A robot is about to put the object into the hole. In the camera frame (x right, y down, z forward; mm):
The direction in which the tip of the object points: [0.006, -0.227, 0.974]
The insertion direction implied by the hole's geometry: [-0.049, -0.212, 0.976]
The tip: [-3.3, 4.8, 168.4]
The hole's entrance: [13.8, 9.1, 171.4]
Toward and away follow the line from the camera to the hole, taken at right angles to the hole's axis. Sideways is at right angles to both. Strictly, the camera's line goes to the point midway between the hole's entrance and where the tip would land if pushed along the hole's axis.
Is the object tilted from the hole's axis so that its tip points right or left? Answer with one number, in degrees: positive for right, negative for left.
+3

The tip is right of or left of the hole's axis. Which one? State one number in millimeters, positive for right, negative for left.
-14.9

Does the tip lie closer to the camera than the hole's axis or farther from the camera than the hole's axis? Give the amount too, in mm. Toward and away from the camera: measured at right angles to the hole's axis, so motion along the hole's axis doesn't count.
closer, 9.8 mm
